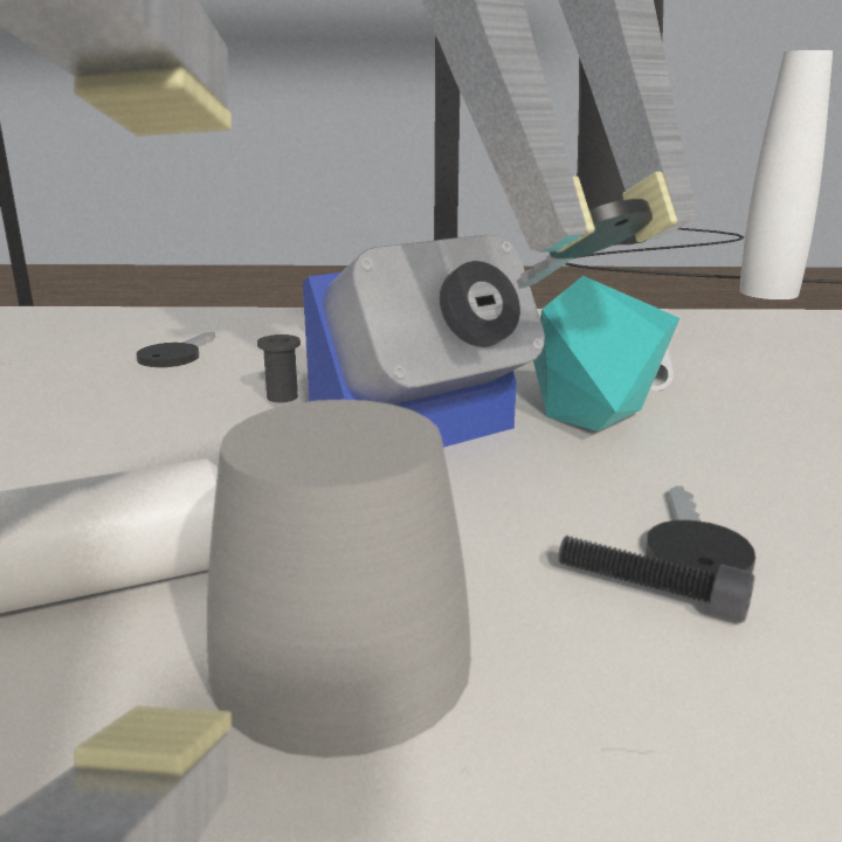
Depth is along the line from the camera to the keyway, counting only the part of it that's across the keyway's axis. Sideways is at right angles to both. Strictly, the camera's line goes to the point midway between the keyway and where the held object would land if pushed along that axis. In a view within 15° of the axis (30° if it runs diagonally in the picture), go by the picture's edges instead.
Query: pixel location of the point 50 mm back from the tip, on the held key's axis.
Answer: (631, 207)

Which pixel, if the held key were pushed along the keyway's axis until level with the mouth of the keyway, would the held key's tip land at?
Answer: (495, 300)

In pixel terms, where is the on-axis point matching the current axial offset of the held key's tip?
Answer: (510, 284)

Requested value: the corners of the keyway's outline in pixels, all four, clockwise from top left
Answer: (474, 297), (493, 294), (496, 304), (477, 307)

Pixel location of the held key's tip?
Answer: (520, 284)

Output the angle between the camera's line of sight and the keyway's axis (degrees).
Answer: 39.4°

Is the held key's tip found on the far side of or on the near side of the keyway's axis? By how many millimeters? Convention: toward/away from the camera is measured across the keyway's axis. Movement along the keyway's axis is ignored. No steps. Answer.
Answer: far side, 3 mm

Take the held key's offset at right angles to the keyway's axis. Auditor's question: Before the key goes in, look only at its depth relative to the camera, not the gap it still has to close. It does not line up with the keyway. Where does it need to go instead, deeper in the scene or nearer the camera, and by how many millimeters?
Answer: Nearer the camera, 3 mm

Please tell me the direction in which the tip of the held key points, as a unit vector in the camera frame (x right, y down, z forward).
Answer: [-0.46, 0.25, 0.85]

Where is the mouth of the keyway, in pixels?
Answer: (485, 300)

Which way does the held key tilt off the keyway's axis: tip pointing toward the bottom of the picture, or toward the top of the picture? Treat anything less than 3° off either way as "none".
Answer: none

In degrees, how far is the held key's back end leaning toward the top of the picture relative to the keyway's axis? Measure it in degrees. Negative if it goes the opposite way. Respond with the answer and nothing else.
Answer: 1.3
